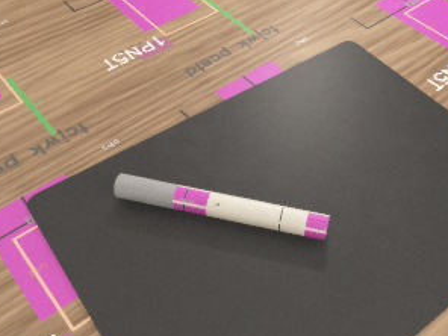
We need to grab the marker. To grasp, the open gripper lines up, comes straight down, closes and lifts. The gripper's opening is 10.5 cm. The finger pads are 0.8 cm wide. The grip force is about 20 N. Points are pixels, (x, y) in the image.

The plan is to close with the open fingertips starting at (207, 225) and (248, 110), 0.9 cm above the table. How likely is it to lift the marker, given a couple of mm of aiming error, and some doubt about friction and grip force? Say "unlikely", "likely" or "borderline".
borderline
